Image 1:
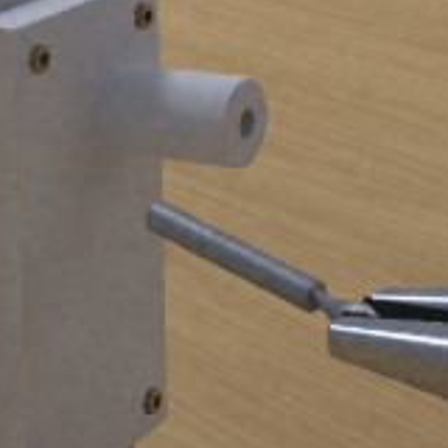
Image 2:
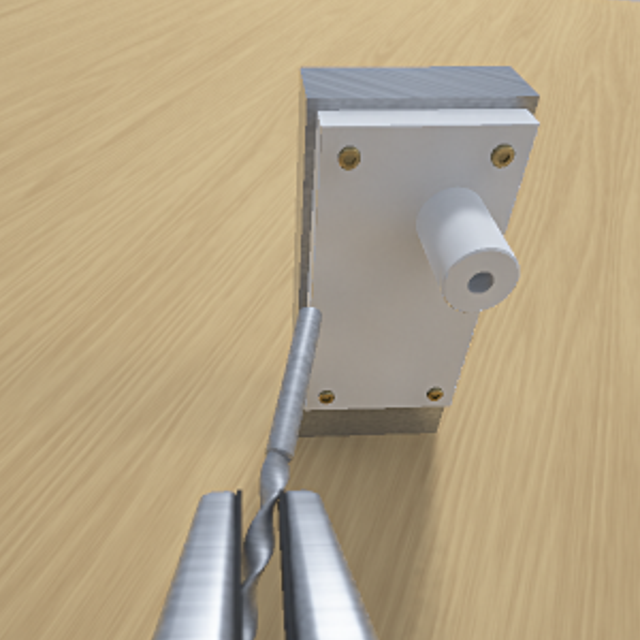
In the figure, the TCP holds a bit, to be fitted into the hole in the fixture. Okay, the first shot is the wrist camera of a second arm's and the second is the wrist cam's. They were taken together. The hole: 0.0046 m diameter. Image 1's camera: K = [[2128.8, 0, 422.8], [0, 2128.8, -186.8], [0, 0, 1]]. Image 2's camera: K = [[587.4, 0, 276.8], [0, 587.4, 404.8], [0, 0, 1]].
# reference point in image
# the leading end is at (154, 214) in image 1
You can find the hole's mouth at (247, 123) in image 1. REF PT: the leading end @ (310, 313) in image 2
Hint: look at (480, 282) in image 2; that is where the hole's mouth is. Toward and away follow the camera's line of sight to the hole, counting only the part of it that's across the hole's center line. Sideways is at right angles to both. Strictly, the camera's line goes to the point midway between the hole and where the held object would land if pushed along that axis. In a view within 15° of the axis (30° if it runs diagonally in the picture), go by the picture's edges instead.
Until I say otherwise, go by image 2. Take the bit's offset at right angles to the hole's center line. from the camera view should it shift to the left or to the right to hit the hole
to the right
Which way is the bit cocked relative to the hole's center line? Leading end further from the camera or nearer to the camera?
Nearer
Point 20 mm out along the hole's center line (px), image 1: (368, 138)
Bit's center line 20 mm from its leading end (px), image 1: (262, 270)
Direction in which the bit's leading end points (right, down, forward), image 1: [-0.78, -0.26, 0.57]
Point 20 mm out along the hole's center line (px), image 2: (518, 358)
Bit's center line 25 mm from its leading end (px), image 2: (284, 432)
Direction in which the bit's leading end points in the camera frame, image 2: [0.20, -0.82, 0.54]
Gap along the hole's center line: 1.7 mm
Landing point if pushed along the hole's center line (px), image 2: (310, 307)
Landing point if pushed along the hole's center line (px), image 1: (143, 213)
